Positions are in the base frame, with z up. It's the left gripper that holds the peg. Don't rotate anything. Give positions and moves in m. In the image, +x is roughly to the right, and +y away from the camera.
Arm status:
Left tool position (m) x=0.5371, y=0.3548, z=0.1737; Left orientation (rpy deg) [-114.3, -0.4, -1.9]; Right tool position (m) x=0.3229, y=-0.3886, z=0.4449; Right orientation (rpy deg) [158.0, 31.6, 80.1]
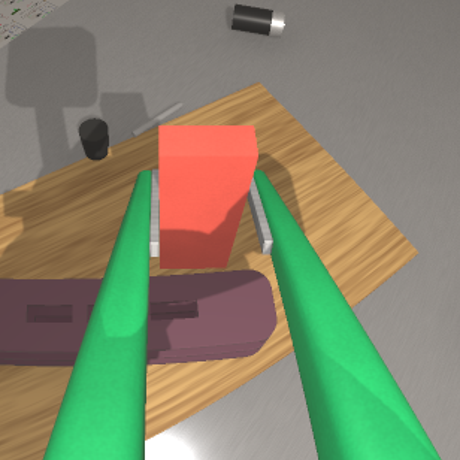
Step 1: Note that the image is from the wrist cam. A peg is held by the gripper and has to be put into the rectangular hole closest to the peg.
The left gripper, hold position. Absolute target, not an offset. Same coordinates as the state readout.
x=0.5371, y=0.3548, z=0.1737
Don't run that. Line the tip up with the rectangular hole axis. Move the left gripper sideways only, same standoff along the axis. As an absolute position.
x=0.5323, y=0.3599, z=0.1737
